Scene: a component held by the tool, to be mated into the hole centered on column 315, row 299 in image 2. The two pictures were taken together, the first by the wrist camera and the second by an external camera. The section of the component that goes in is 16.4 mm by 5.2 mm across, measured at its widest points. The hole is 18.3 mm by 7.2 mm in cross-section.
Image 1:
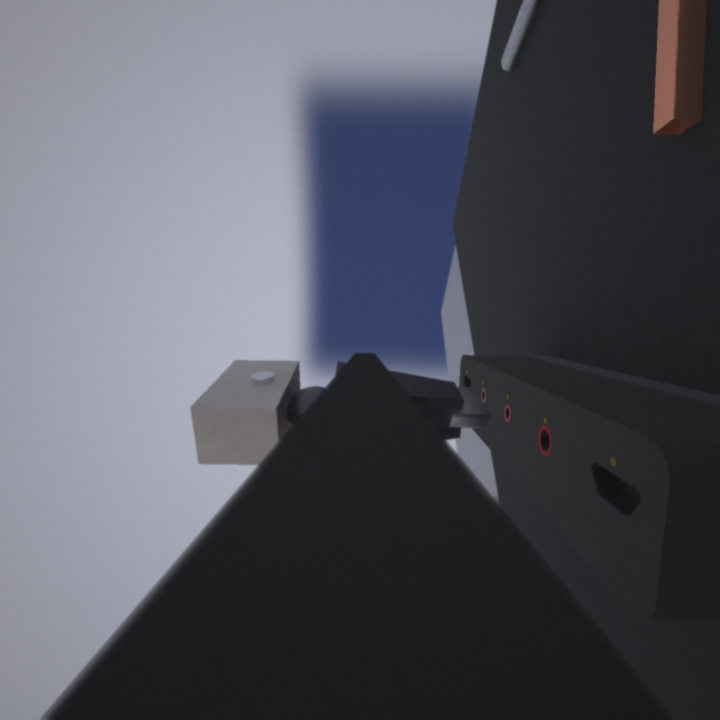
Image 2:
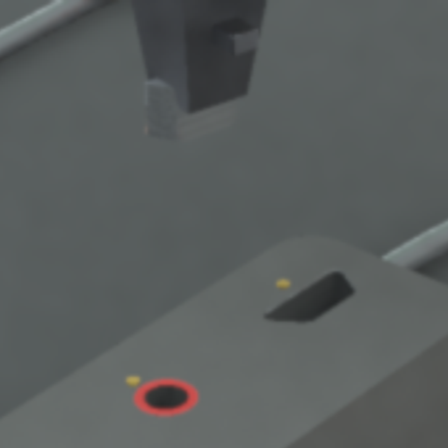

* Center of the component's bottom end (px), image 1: (480, 409)
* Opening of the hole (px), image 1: (612, 489)
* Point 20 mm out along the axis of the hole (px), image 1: (523, 486)
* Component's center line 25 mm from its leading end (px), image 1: (379, 407)
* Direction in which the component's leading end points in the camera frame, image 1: [1.00, 0.01, -0.01]
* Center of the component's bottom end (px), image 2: (198, 126)
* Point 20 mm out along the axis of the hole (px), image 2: (315, 186)
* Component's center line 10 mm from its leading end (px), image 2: (198, 66)
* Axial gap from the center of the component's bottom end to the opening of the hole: 28.6 mm
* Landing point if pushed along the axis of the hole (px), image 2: (204, 288)
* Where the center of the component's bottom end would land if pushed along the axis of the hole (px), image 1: (597, 412)
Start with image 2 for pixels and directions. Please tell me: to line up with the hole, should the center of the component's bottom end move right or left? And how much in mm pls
Right, 17.7 mm
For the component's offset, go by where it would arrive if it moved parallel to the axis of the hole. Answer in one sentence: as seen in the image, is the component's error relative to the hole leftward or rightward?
Its error is leftward.
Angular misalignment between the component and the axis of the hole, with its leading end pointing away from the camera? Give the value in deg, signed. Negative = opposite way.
-0.6
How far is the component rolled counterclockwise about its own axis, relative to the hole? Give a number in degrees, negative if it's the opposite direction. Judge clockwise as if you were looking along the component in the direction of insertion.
-12.9
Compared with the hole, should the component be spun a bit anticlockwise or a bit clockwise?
anticlockwise
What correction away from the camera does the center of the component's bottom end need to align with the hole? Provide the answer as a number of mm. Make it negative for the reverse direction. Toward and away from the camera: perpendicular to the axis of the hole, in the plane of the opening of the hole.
-3.7
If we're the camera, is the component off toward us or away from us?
away from us
